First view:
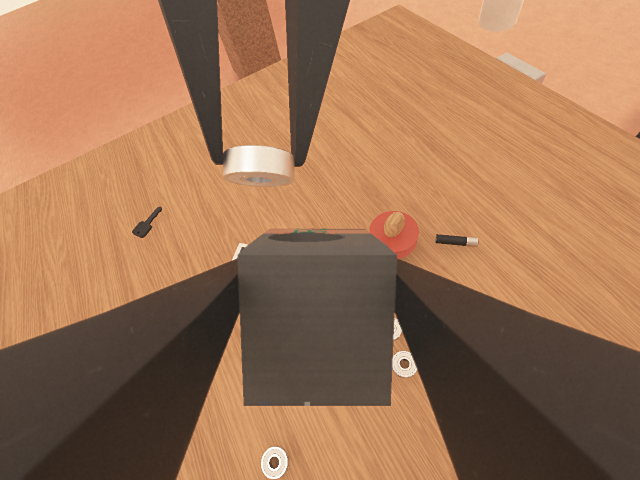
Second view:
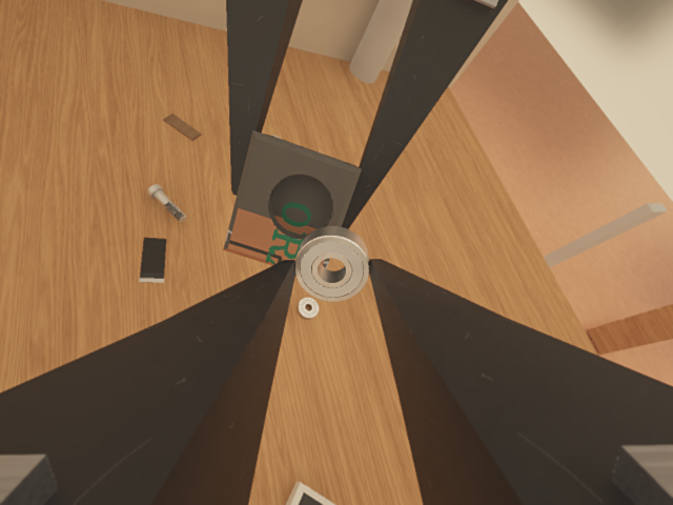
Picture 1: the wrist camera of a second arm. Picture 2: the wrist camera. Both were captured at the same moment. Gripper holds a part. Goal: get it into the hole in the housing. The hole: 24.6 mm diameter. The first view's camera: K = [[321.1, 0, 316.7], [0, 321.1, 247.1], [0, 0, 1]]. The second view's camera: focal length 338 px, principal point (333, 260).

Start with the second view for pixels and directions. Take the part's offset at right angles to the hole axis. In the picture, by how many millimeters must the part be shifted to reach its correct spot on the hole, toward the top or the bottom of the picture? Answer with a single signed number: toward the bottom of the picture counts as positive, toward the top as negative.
-14.6 mm
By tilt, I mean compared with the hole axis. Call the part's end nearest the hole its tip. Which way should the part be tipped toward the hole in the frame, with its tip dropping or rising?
dropping
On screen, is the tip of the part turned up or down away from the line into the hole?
up
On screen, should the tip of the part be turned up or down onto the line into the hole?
down
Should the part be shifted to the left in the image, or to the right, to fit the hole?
It should be shifted to the left.
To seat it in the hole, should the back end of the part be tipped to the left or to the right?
right
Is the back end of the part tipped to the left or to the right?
left
